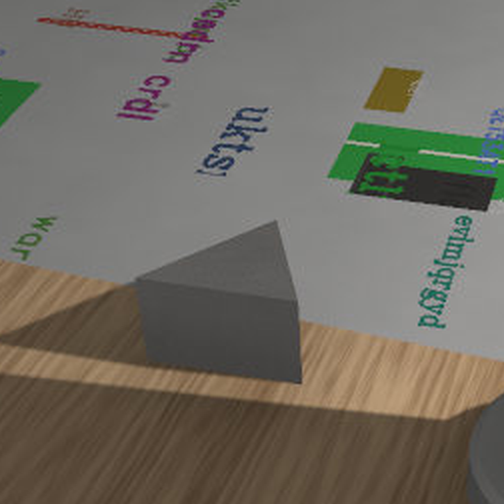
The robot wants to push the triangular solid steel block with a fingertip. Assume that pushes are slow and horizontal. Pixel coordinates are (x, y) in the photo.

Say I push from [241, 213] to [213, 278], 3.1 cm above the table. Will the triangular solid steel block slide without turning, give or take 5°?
No

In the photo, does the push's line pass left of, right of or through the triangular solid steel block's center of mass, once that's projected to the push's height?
Left of it

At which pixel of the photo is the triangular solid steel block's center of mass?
[240, 307]

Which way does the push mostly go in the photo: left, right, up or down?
down
